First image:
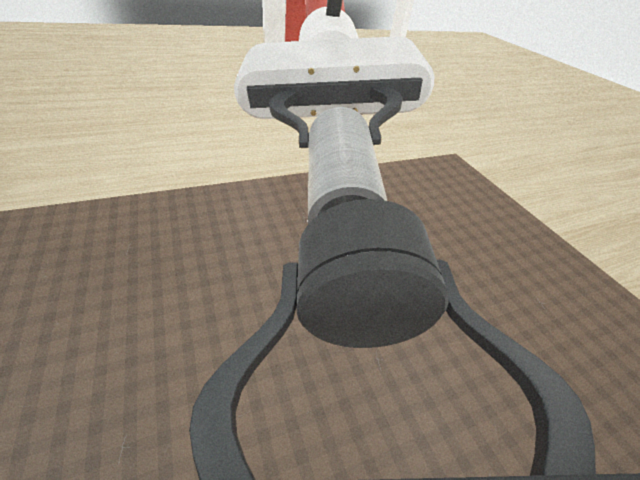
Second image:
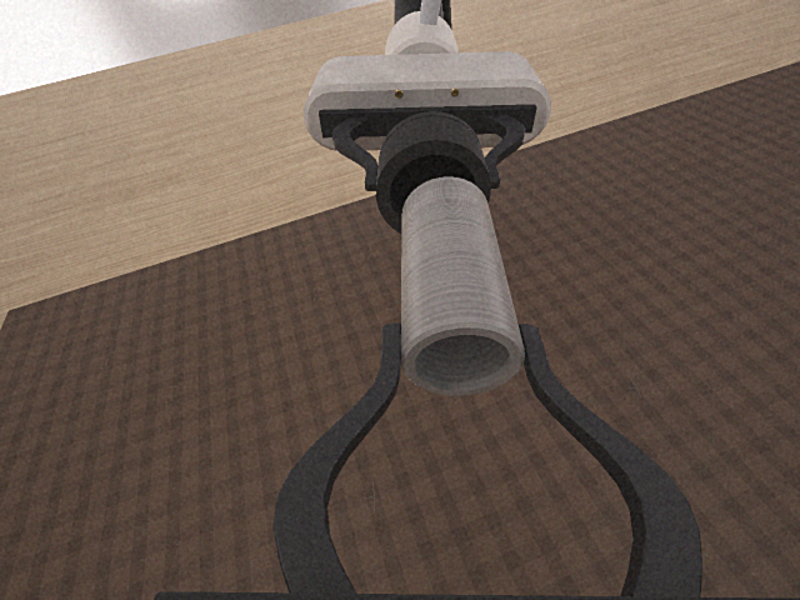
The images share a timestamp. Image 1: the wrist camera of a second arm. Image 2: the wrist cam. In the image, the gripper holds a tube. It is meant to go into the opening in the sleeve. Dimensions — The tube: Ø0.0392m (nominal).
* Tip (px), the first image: x=348, y=220
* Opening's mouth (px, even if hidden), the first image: x=362, y=249
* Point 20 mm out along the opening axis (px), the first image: x=357, y=218
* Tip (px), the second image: x=445, y=215
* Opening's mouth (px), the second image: x=433, y=195
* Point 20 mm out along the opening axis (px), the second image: x=435, y=219
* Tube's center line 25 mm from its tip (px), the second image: x=449, y=251
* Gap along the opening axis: 18.1 mm
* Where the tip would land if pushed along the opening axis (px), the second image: x=442, y=194
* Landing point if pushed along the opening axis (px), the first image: x=352, y=248
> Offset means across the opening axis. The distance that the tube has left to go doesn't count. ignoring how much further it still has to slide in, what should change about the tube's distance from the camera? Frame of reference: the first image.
make it farther
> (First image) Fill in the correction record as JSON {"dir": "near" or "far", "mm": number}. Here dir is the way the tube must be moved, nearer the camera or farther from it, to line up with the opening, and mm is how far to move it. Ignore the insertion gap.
{"dir": "far", "mm": 1.5}
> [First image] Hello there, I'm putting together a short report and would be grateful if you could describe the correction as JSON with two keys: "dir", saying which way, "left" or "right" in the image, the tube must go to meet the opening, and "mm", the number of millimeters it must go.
{"dir": "right", "mm": 4.4}
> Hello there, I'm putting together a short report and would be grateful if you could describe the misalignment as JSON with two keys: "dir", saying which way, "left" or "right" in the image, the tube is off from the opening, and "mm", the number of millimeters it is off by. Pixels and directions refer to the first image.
{"dir": "left", "mm": 4.4}
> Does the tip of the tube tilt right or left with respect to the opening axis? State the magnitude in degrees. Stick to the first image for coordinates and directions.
0°
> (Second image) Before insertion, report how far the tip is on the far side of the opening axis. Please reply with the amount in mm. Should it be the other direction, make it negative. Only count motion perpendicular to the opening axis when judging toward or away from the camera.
-0.2
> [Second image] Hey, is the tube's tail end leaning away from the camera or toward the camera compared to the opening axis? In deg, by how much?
0°
